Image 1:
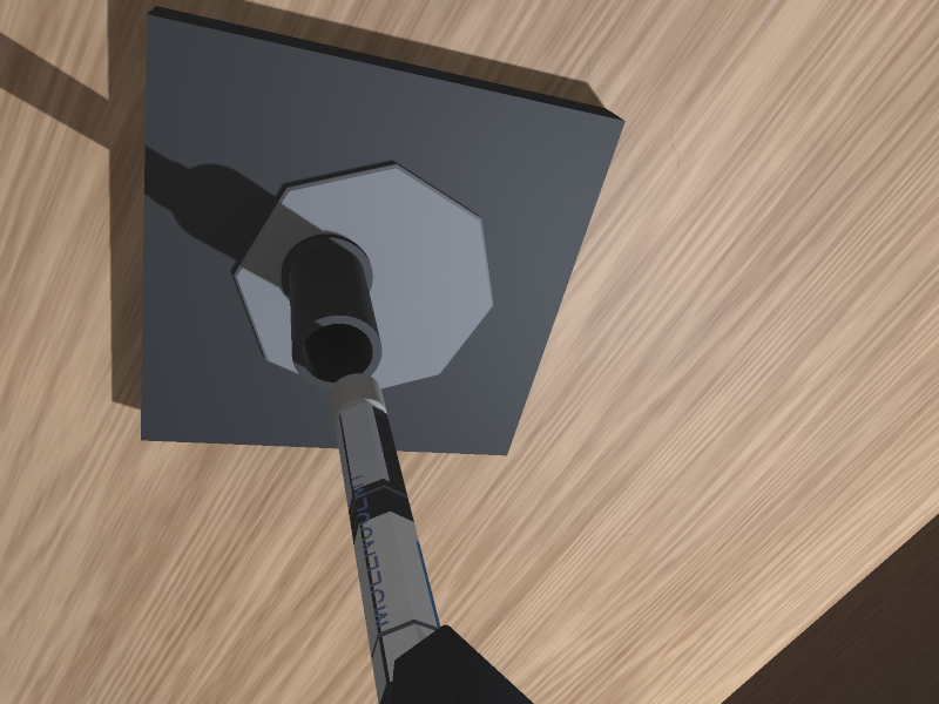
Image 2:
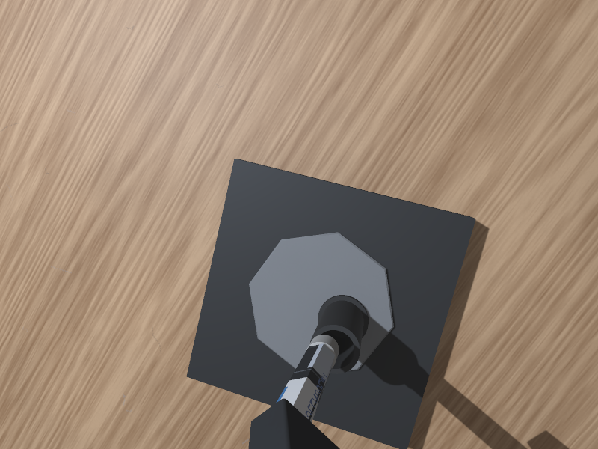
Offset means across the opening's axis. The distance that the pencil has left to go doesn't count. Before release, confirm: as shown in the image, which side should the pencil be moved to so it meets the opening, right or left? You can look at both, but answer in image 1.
Left

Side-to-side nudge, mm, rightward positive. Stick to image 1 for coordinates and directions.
-2.4 mm

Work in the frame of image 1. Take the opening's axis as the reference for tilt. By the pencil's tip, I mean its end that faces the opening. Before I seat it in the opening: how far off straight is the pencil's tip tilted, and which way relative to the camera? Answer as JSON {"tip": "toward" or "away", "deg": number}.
{"tip": "toward", "deg": 2}

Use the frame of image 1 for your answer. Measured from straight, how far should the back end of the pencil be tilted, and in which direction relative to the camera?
2°, toward the camera

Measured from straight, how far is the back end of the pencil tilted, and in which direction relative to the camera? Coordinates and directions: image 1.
2°, away from the camera

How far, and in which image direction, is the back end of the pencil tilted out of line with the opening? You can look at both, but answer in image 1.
2° to the right

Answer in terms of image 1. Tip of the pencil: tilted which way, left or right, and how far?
2° to the left

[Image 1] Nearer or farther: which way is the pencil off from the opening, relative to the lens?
Farther

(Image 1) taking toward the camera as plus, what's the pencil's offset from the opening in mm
-3.8 mm

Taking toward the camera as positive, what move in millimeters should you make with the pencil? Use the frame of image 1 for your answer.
3.8 mm
